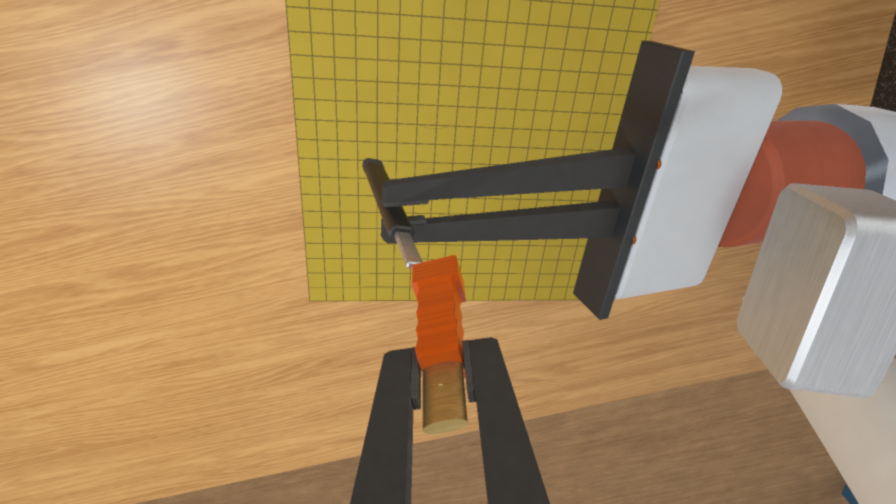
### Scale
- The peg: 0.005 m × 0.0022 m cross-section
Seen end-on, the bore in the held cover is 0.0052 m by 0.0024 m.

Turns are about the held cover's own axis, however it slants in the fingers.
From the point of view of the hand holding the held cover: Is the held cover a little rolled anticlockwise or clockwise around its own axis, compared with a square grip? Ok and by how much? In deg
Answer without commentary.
7° anticlockwise
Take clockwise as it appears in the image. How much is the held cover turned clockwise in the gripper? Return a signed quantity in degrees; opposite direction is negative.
-7
